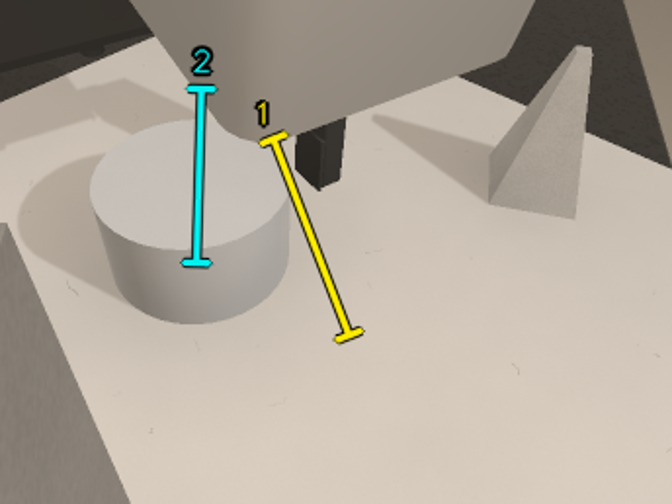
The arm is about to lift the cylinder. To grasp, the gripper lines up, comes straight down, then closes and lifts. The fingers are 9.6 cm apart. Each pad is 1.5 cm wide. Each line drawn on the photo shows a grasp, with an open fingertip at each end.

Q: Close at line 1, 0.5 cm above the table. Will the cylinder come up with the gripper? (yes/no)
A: no
